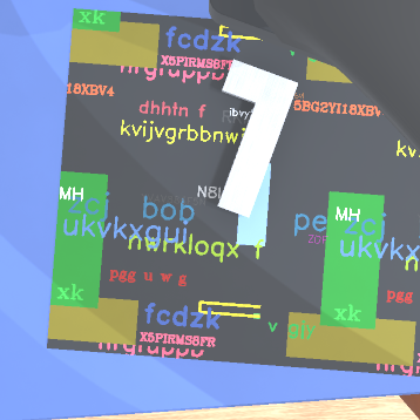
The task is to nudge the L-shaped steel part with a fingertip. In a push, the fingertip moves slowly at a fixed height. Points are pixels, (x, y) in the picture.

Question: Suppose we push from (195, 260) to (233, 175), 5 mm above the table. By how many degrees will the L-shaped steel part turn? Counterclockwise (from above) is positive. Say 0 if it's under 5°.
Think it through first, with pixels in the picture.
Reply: In the picture, it goes mostly up.
The center of mass is at (254, 132).
The push's line passes through the center of mass.
Pushing up, through the center of mass, slides it with almost no turn.
Answer: 0
